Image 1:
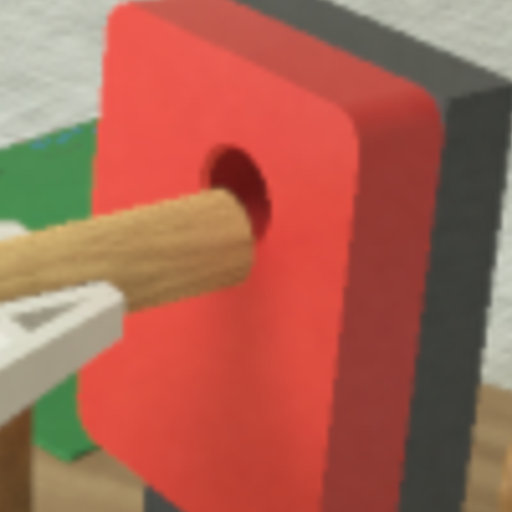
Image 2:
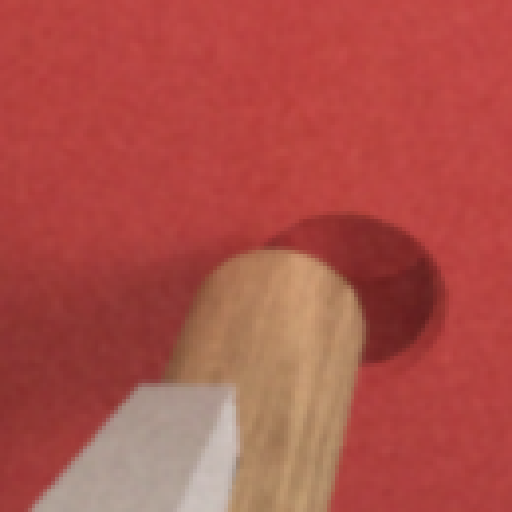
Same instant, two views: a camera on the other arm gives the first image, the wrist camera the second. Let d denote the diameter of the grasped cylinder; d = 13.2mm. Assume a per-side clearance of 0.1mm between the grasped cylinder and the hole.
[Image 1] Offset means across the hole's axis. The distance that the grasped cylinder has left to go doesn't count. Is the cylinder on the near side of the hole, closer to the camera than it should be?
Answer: No
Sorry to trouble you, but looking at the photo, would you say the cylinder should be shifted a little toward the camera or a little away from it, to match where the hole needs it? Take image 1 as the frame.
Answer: toward
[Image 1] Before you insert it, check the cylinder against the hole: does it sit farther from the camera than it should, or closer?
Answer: Farther
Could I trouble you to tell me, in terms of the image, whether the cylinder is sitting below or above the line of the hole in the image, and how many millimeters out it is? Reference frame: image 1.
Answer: Below, 4.8 mm
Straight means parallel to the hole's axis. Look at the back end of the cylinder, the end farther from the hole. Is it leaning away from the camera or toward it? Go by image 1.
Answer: Away
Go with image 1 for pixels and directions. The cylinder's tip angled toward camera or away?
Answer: toward
